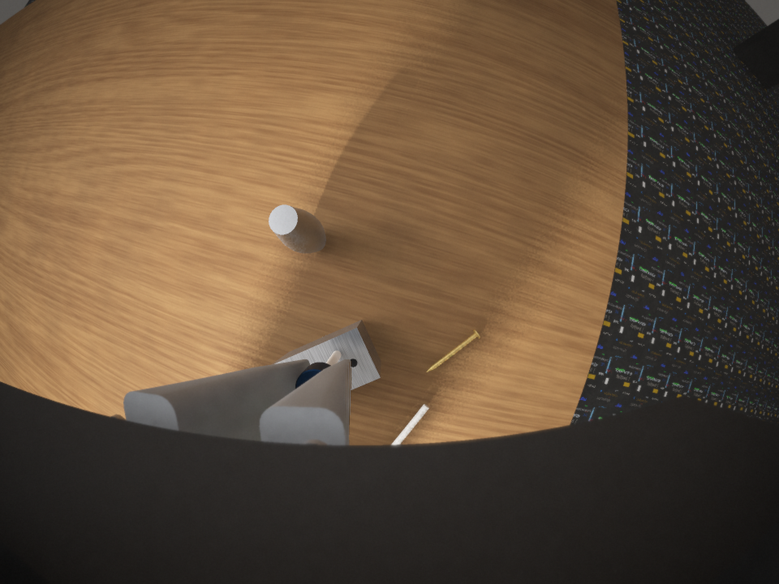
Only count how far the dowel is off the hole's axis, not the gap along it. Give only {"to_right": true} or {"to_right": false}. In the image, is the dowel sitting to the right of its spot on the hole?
{"to_right": false}

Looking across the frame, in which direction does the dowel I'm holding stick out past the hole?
To the left.

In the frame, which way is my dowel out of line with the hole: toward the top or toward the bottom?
top

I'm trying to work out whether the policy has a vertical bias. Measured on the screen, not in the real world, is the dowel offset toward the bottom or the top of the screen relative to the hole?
Top

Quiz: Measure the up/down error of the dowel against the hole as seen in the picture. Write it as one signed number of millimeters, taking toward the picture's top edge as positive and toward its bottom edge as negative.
+5 mm
